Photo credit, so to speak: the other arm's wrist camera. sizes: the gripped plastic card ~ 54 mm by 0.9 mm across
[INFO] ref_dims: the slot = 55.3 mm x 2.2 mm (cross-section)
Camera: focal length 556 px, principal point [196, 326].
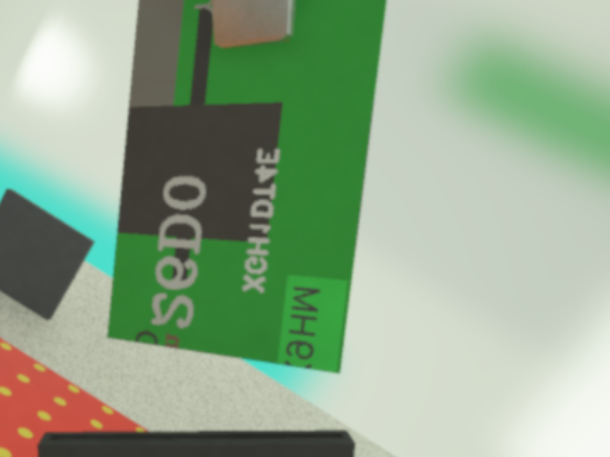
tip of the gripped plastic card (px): [214, 354]
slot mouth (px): [196, 436]
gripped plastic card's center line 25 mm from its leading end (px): [226, 239]
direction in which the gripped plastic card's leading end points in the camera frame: [-0.10, 0.99, 0.07]
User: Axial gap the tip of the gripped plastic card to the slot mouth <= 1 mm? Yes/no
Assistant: no
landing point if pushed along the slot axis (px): [213, 397]
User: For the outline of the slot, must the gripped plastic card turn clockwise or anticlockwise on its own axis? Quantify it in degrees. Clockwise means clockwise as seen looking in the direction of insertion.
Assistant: 24° anticlockwise
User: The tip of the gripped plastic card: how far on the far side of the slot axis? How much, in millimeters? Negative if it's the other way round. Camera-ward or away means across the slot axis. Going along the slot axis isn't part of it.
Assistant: 19.4
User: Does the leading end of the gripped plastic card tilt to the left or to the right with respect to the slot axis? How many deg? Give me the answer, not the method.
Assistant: 6° left
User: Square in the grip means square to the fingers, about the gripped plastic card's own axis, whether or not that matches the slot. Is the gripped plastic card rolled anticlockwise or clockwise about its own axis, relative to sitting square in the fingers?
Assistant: anticlockwise
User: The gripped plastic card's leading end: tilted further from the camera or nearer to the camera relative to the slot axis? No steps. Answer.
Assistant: nearer
